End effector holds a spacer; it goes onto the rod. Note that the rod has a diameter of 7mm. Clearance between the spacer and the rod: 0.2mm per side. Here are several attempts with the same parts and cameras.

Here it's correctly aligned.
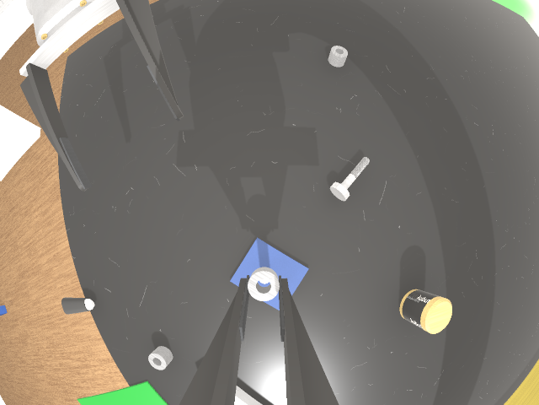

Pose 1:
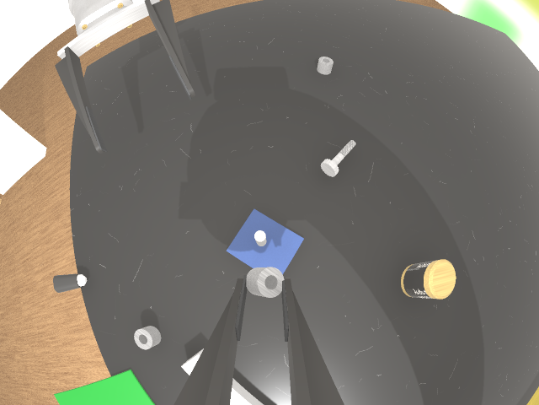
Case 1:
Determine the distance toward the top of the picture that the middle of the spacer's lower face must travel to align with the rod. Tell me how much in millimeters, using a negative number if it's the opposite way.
27
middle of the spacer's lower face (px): (258, 281)
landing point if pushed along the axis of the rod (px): (258, 281)
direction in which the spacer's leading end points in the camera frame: [-0.50, 0.27, 0.82]

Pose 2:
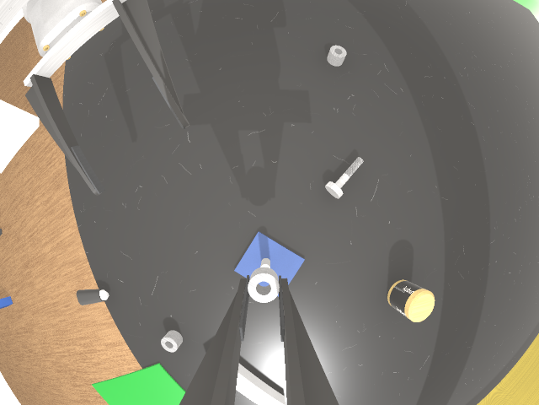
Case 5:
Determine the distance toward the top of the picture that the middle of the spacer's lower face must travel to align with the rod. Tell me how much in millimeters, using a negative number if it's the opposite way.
0
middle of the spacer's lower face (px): (264, 280)
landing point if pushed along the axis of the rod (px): (265, 269)
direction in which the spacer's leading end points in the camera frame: [-0.01, 0.07, 1.00]

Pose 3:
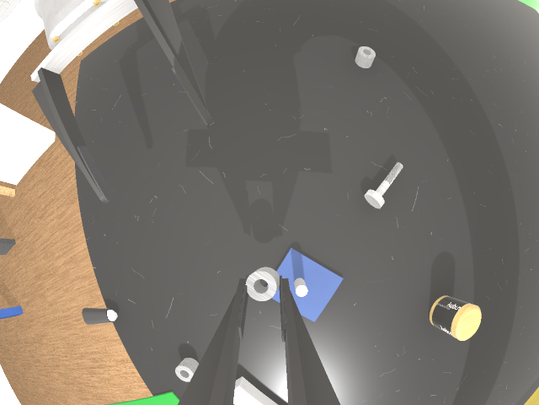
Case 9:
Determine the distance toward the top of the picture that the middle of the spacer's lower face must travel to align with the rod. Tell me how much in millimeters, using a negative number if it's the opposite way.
-7
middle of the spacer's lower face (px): (266, 280)
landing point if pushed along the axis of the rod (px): (266, 279)
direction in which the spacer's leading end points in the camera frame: [0.16, 0.15, 0.98]

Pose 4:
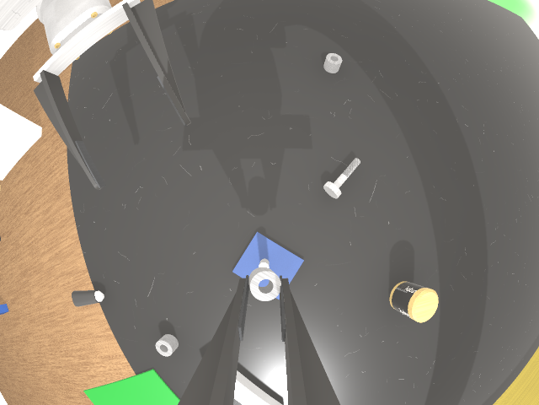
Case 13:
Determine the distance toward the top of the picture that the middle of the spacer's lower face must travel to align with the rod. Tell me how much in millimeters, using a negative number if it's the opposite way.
4
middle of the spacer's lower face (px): (262, 280)
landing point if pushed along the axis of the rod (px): (263, 273)
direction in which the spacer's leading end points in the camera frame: [-0.15, 0.15, 0.98]

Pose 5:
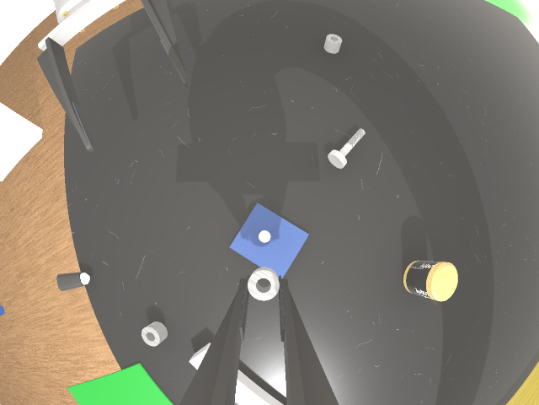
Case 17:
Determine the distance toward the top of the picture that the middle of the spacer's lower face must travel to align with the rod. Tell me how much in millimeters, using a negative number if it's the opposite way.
25
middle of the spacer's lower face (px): (264, 280)
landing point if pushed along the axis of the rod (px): (264, 279)
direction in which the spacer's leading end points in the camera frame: [0.00, 0.19, 0.98]

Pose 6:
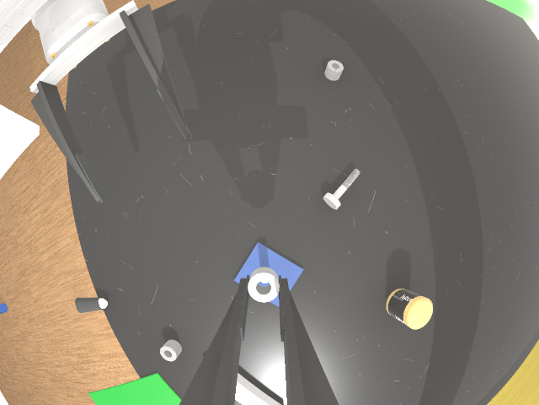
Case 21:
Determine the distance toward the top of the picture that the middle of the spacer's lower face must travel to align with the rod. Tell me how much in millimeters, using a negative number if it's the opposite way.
-5
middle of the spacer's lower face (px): (264, 280)
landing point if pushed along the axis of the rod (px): (264, 271)
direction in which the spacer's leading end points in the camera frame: [-0.01, 0.10, 1.00]

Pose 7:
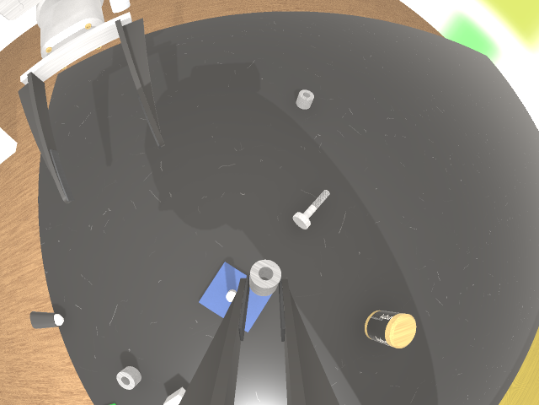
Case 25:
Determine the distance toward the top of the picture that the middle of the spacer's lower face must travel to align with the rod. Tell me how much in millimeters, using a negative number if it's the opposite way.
-10
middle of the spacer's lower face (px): (263, 283)
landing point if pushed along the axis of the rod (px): (260, 282)
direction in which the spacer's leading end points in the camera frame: [-0.12, 0.66, 0.75]
